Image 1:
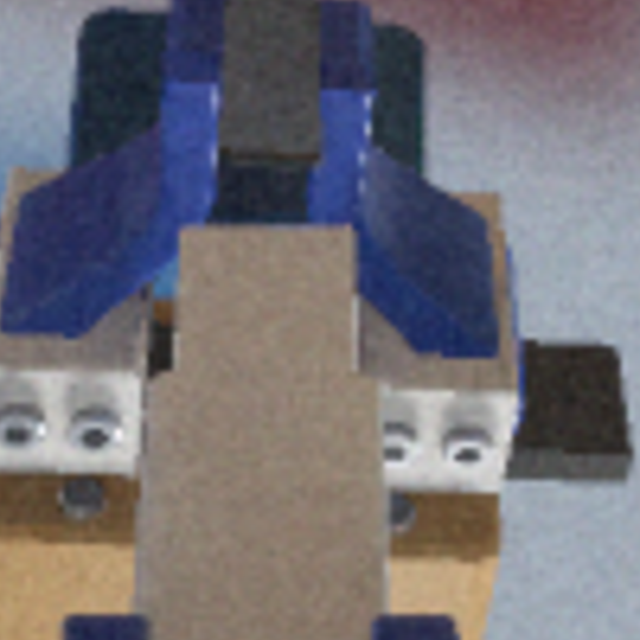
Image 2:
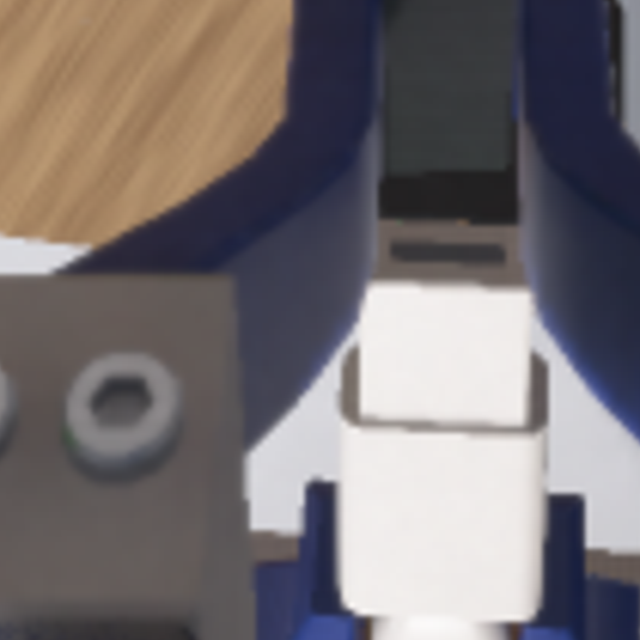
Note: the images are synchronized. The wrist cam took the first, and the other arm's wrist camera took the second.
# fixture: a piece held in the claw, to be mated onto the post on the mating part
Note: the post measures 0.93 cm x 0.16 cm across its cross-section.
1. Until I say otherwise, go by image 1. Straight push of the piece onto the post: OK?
No. Swing the piece's tail end 15° nearer to the camera, pivoting on its leading end. Turn it 4° clockwise, as seen from its tail end. Then push it straight on.
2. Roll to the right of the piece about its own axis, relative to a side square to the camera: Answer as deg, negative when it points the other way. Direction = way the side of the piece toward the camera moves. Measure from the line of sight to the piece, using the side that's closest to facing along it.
0
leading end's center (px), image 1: (267, 251)
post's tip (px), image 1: (269, 161)
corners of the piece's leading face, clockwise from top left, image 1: (180, 223), (355, 225), (352, 278), (181, 276)
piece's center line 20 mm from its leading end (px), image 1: (264, 458)
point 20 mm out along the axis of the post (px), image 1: (267, 296)
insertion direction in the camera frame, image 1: [-0.02, -0.43, 0.90]
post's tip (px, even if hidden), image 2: (447, 164)
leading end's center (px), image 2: (447, 252)
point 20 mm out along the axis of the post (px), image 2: (446, 290)
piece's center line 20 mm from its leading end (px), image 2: (444, 427)
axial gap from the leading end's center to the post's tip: 14 mm
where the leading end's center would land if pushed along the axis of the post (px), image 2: (448, 164)
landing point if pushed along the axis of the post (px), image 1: (268, 161)
